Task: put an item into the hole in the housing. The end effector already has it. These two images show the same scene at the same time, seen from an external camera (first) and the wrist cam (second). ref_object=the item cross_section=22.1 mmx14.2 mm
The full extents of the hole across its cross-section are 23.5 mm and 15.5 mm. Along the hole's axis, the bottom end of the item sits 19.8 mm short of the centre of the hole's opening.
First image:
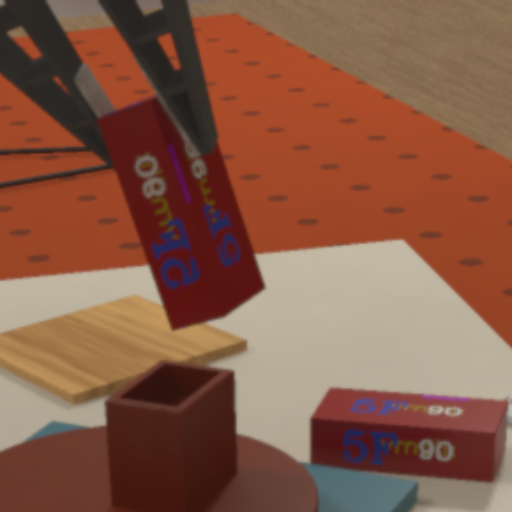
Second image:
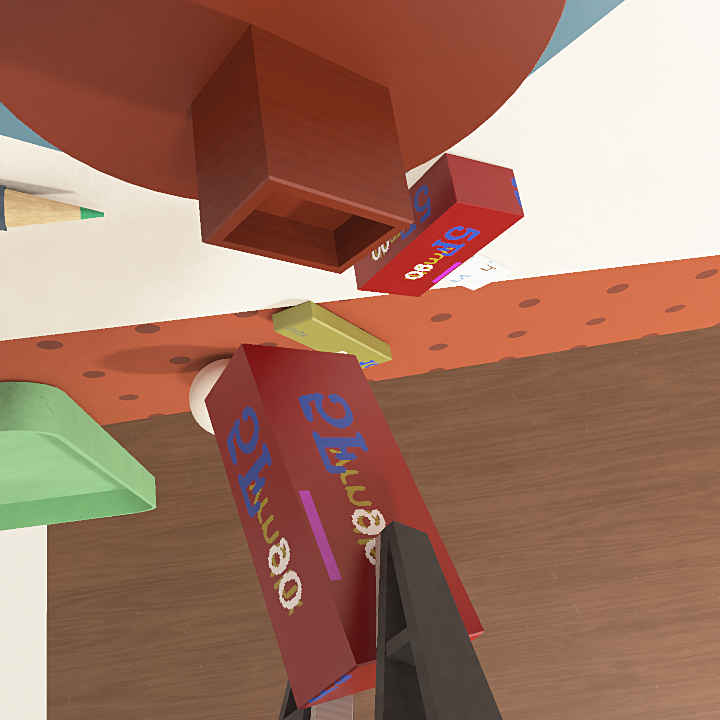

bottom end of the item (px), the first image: (219, 310)
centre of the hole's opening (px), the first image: (170, 384)
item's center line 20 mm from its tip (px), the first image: (190, 225)
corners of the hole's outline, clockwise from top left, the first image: (117, 397), (164, 363), (221, 371), (176, 407)
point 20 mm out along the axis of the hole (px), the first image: (166, 303)
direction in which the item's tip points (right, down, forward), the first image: [0.34, 0.89, 0.30]
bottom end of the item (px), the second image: (281, 375)
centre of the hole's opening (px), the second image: (310, 233)
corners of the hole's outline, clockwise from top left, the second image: (222, 240), (274, 190), (395, 226), (338, 267)
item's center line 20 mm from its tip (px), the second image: (320, 478)
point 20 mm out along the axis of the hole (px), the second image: (325, 348)
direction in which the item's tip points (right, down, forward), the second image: [-0.36, -0.77, 0.53]
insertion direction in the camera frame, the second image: [-0.14, -0.94, 0.32]
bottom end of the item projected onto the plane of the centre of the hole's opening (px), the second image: (269, 269)
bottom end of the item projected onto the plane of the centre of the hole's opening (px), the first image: (222, 391)
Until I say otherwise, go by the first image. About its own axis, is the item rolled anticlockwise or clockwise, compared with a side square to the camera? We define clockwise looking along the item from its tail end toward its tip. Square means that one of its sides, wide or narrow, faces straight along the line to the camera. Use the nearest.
clockwise
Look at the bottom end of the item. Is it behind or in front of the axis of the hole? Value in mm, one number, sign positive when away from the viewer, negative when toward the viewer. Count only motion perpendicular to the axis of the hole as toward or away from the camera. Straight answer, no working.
-5.7
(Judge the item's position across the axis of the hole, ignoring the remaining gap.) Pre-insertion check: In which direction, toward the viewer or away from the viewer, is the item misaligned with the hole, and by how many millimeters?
Toward the viewer, 5.7 mm
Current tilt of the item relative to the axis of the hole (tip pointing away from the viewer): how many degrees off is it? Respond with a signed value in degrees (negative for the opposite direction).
-11
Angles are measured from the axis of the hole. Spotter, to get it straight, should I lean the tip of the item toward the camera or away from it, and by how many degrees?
Away from the camera, 11°
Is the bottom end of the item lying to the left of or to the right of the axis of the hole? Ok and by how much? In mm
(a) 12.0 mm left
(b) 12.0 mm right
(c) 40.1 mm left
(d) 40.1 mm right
b
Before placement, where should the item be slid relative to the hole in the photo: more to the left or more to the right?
It should be slid more to the left.
